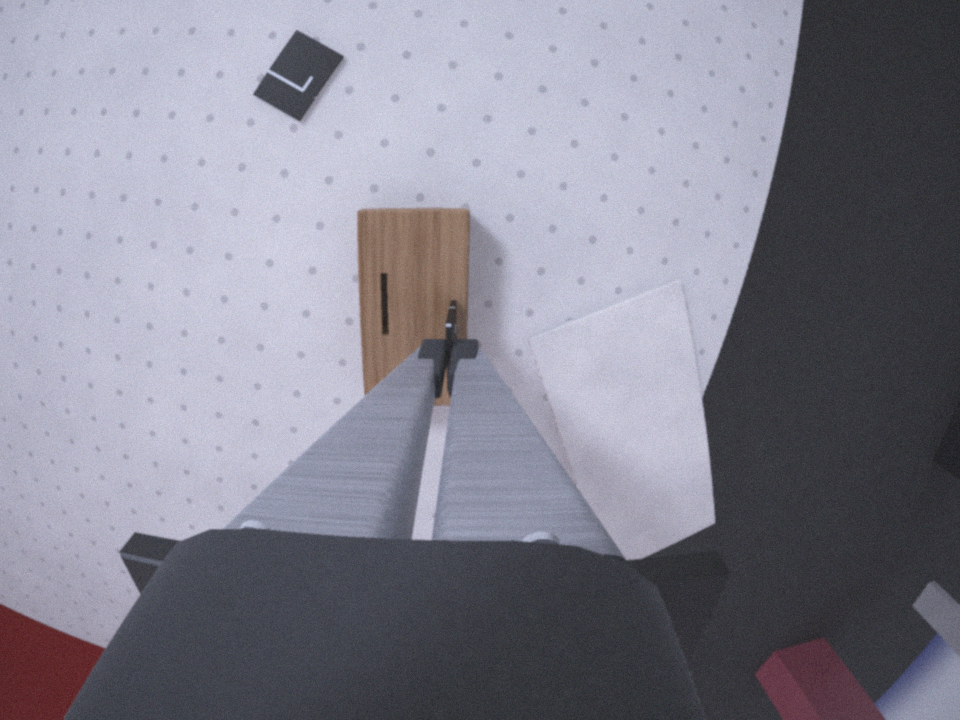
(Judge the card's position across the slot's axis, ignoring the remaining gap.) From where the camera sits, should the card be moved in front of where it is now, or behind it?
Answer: in front

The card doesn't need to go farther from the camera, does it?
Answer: No, it doesn't.

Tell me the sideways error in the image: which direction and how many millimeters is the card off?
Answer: Right, 26.2 mm

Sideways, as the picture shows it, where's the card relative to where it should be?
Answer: Too far right

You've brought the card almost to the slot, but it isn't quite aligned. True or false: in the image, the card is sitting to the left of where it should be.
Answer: False

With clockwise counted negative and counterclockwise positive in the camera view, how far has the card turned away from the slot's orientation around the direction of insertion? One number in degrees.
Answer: +2°

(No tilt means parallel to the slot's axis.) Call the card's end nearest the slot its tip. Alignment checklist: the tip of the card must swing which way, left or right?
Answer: left

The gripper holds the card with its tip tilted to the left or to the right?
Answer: The tip is tilted to the right.

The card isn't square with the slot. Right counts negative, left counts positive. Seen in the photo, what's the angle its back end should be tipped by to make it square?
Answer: -8°
